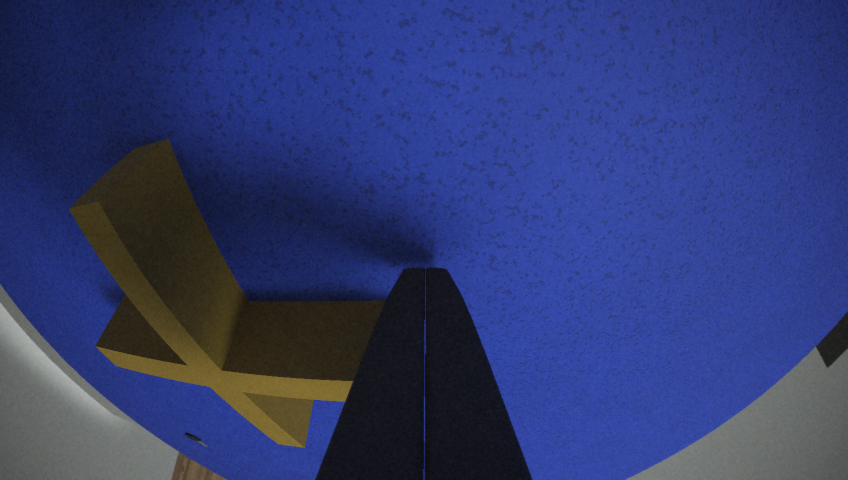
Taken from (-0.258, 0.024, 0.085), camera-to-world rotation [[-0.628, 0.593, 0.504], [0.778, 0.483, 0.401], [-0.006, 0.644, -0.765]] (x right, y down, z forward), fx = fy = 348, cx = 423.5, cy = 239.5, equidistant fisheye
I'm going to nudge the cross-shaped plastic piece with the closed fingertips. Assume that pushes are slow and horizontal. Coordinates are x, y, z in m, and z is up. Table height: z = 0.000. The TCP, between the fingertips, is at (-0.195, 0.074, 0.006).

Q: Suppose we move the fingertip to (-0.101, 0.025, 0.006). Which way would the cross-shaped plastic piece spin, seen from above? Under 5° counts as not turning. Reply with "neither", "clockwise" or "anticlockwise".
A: neither
